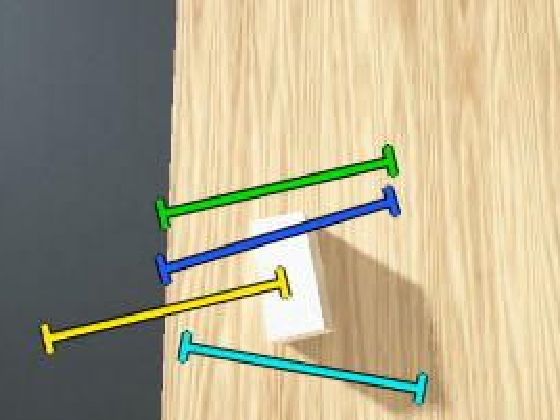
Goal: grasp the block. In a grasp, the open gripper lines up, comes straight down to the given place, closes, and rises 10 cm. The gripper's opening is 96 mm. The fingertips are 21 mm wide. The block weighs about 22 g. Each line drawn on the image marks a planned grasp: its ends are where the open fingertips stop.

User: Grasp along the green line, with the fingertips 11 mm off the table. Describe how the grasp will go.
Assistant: The fingers miss it, and close on air.
